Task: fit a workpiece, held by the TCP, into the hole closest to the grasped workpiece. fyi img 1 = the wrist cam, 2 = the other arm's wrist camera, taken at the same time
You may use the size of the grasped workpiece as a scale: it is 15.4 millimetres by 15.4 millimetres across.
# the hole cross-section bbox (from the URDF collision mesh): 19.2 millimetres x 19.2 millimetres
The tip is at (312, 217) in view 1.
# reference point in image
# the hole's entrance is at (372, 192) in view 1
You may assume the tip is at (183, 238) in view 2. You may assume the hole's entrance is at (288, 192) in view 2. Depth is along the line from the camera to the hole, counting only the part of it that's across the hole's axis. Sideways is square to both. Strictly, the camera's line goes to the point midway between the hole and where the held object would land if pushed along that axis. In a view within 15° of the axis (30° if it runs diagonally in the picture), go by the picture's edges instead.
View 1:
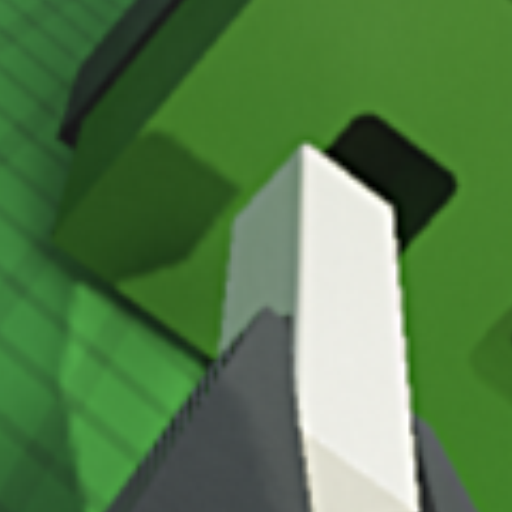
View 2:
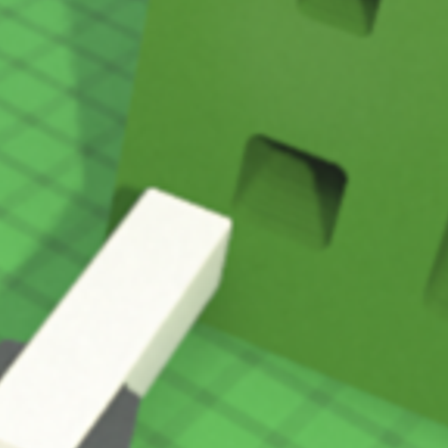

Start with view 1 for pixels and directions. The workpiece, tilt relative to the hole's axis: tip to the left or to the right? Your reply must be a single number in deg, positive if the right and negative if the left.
2

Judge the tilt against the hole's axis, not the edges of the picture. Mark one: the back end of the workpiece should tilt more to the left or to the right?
right

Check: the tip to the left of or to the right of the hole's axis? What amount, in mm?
8.8 mm left

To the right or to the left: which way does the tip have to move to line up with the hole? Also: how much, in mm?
8.8 mm right

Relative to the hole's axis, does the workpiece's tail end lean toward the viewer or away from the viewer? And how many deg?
3° away

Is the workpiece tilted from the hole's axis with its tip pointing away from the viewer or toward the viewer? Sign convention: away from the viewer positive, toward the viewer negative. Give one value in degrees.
-3

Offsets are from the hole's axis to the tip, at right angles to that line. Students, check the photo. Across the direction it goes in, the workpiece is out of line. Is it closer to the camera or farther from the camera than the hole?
Closer

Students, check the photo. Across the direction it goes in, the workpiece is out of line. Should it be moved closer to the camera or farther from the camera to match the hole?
Farther
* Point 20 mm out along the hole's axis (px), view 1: (383, 252)
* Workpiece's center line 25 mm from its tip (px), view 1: (310, 316)
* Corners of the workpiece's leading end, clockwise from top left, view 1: (304, 142), (394, 210), (319, 289), (230, 223)
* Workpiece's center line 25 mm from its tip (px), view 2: (119, 326)
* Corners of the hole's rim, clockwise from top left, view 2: (249, 129), (351, 168), (327, 255), (228, 215)
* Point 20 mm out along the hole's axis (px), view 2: (246, 251)
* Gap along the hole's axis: 21.0 mm
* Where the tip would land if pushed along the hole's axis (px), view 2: (229, 177)
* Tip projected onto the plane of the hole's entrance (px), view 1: (307, 155)
